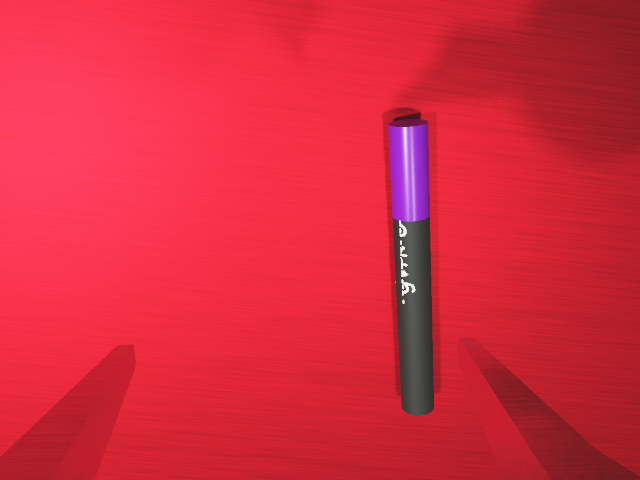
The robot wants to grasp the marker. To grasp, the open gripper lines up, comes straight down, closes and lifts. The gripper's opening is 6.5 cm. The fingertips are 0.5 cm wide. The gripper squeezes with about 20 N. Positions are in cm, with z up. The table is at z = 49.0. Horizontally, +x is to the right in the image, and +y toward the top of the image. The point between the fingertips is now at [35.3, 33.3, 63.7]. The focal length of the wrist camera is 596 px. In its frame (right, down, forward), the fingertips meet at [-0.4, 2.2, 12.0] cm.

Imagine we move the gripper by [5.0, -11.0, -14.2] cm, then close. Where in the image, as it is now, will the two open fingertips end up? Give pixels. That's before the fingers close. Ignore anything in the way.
[334, 389] and [465, 386]

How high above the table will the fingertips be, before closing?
0.5 cm

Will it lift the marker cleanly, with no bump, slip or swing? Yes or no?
Yes
